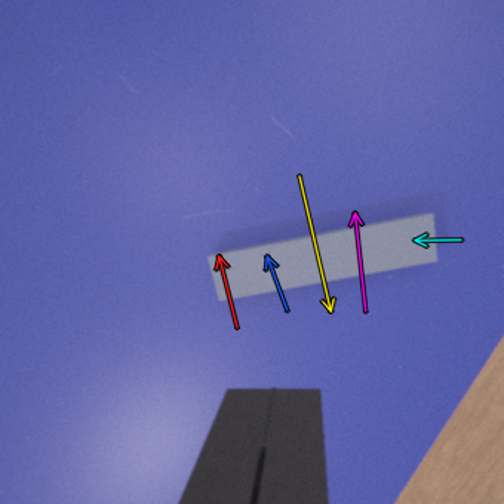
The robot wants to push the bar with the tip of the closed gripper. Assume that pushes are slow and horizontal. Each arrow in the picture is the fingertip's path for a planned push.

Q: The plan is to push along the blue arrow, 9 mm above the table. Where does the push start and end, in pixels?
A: From (287, 310) to (267, 256)

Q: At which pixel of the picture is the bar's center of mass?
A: (322, 257)

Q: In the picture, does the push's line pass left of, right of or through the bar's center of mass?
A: Left of it

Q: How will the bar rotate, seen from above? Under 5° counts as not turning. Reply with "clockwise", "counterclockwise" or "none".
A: clockwise
